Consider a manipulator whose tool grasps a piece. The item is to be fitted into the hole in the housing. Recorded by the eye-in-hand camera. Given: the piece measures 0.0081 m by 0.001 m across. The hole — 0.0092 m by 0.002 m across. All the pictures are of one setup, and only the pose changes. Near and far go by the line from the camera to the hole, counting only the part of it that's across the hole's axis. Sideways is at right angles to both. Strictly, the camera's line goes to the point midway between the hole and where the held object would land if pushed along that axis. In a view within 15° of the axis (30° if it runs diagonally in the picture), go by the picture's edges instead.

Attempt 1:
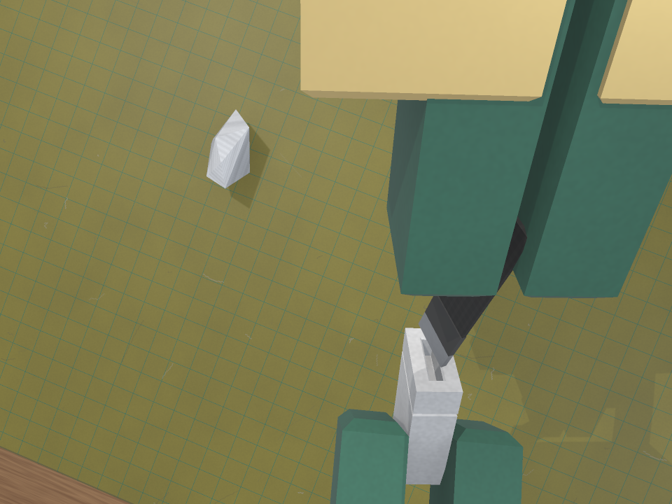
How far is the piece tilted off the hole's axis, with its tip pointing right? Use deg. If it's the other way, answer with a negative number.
-11.0
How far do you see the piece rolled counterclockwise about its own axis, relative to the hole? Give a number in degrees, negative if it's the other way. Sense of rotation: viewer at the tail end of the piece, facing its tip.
+22.2
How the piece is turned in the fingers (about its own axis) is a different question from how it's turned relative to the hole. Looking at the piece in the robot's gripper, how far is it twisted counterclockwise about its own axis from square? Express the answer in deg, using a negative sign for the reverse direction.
+21.1

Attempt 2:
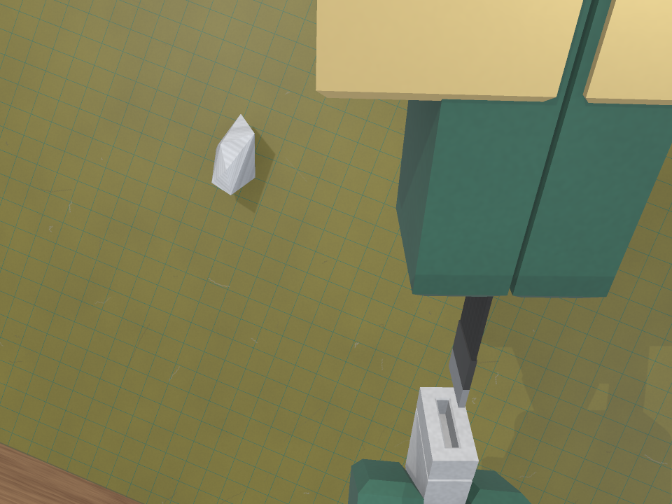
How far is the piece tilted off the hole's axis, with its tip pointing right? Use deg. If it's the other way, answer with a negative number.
0.0
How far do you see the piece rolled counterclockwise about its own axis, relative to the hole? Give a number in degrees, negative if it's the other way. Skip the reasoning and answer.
0.0
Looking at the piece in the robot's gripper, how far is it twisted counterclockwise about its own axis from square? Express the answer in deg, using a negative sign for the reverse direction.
0.0

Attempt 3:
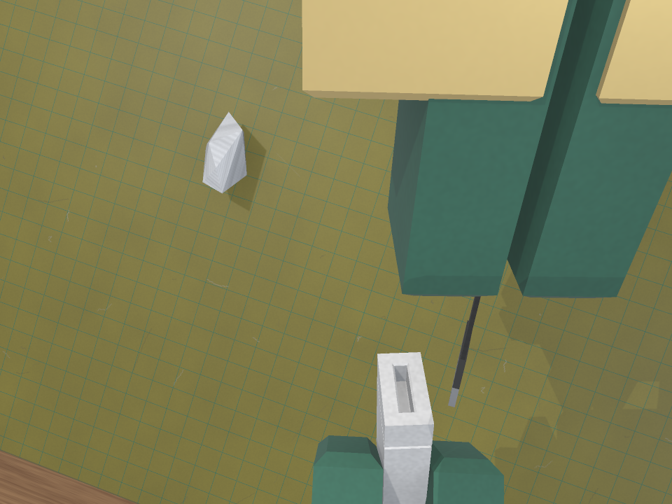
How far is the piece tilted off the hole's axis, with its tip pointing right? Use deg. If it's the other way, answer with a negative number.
-4.1
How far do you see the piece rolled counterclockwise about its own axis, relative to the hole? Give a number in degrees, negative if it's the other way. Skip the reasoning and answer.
-19.5
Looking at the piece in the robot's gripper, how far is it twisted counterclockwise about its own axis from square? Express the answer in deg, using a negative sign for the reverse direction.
-19.5

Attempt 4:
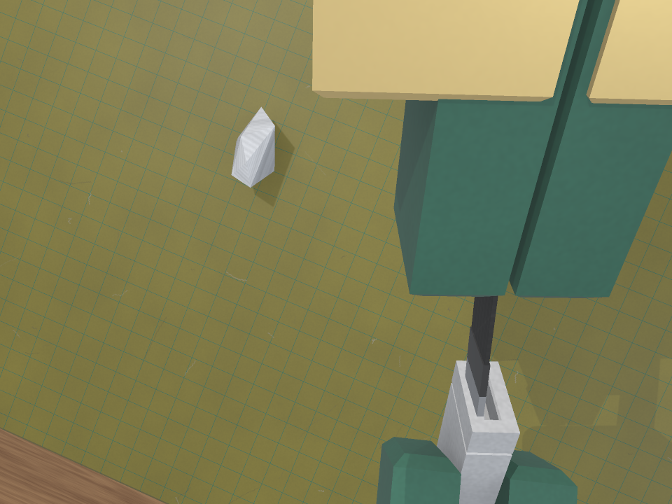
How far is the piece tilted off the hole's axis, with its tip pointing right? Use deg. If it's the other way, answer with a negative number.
+5.7
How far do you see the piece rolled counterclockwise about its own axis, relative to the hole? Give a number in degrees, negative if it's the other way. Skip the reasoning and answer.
+1.2
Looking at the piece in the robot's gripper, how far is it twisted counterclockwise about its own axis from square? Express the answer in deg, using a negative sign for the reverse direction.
-0.1

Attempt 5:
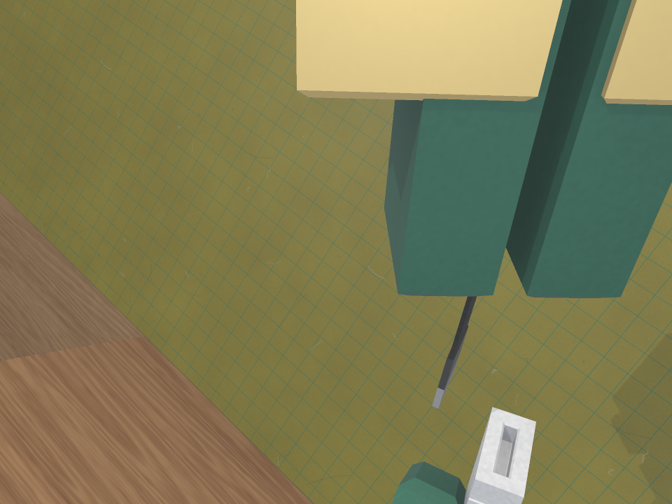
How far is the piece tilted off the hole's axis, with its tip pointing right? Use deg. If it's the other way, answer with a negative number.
-3.1
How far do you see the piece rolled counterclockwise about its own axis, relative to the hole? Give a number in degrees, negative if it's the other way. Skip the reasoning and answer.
-3.0
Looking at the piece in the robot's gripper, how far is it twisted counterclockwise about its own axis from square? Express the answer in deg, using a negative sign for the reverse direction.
-26.8

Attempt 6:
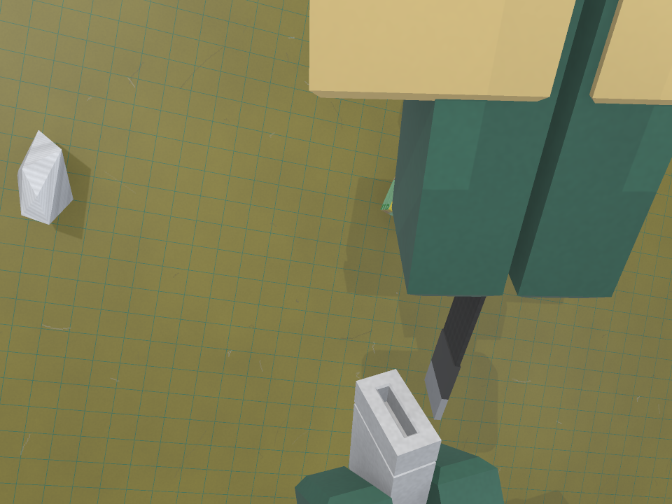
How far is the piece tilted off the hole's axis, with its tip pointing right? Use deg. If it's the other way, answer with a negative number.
-6.5
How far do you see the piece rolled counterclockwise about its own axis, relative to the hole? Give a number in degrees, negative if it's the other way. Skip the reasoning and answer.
-21.2
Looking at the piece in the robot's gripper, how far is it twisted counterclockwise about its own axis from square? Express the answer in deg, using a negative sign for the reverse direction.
+0.6

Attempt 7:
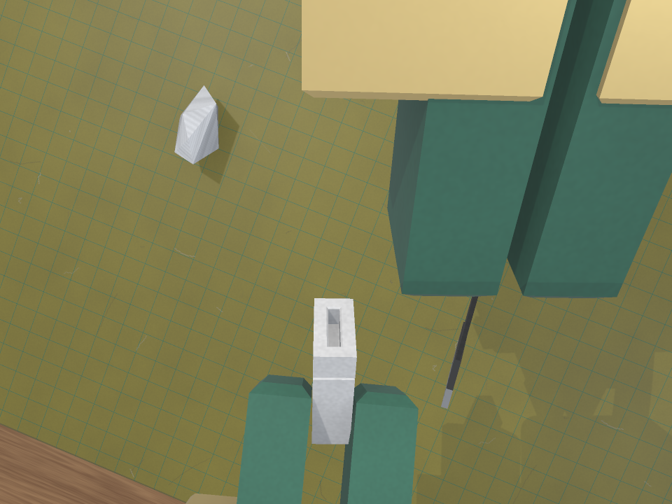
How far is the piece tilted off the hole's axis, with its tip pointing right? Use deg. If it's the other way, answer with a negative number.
-2.0
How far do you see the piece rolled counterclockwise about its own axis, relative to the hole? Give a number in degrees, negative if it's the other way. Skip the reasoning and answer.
-20.4
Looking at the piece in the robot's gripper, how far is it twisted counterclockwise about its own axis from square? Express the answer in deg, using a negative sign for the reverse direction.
-20.4

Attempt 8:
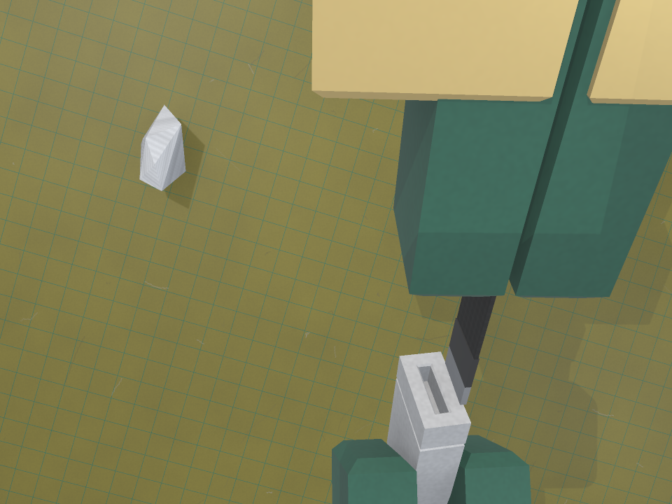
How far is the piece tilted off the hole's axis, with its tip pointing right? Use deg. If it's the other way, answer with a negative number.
-0.7
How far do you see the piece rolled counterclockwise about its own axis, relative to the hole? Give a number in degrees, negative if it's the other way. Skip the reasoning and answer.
-2.5
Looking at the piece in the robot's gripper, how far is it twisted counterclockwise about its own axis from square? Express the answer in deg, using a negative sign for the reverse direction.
+6.2
